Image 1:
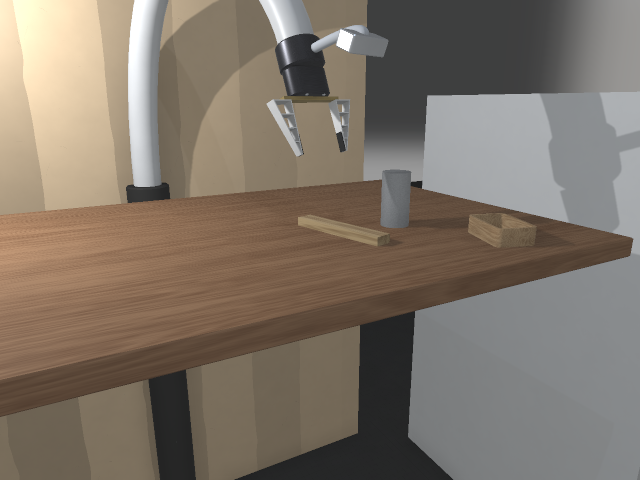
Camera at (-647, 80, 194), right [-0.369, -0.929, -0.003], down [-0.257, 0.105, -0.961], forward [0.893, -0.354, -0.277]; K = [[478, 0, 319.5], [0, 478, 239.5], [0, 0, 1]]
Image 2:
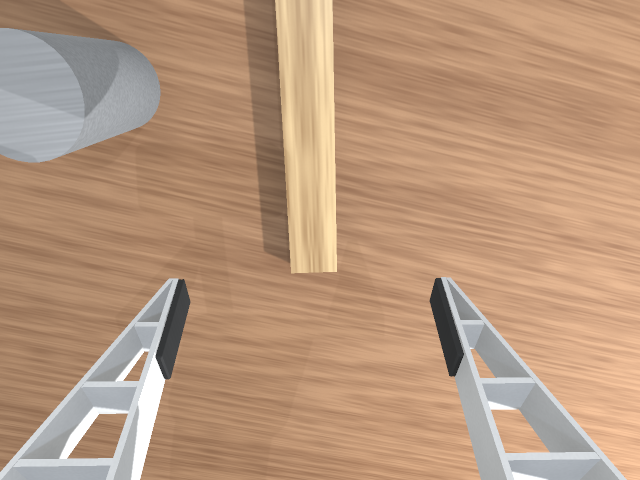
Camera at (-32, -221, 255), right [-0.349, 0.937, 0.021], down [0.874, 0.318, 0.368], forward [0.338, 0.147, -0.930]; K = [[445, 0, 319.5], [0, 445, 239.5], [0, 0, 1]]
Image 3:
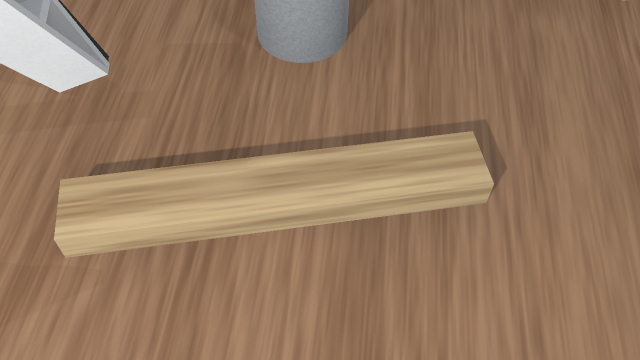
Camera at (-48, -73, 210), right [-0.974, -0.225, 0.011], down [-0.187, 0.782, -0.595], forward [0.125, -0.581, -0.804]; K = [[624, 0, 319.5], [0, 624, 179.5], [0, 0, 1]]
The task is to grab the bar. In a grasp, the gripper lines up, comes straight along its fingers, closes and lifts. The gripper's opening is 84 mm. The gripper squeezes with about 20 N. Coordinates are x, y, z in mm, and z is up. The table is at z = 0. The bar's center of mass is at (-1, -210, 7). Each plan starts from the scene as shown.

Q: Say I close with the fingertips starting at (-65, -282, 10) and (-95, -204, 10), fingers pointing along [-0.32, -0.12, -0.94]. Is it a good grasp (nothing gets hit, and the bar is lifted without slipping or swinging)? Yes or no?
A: Yes

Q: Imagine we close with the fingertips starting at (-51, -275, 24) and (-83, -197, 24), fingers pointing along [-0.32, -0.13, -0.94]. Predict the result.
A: The fingers miss it, and close on air.

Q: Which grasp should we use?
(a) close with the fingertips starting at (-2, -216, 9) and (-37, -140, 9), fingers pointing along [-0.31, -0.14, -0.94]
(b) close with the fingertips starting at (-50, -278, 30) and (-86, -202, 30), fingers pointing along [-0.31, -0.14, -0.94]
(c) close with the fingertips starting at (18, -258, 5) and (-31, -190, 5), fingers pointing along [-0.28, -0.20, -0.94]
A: (c)

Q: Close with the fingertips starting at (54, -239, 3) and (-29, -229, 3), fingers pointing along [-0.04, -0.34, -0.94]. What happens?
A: A finger hits the bar on the way in.
